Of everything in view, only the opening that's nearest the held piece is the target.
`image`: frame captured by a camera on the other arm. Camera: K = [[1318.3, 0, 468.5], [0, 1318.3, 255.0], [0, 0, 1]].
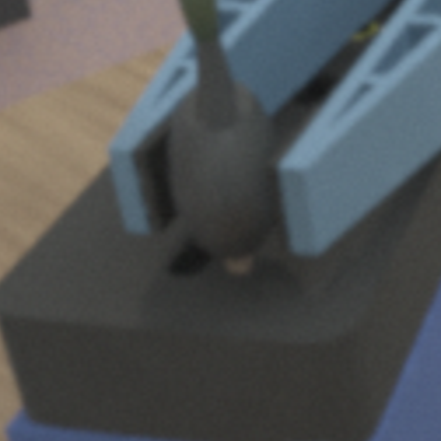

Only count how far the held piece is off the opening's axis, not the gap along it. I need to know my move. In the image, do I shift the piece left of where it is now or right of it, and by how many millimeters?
Left of it, 7 mm
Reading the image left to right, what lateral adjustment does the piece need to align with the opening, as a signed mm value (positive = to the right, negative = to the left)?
-7 mm
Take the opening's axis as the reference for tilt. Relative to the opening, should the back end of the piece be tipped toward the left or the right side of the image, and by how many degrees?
Toward the left side, 2 degrees
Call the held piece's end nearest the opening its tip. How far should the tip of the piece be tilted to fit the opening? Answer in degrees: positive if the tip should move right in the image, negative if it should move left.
+2°
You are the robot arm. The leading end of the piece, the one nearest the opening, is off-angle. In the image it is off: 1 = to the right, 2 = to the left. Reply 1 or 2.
2
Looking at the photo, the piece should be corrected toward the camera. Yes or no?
No
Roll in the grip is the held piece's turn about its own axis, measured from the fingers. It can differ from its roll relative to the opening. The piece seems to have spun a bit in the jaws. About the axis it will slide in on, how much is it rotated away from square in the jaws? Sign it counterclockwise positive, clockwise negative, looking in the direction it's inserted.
27°
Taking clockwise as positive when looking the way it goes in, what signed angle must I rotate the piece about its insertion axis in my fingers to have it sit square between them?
27°
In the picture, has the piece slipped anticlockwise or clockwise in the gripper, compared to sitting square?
anticlockwise
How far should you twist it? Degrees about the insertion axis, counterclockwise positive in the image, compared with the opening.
-22
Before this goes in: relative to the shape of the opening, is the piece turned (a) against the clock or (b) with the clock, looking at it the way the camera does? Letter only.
a
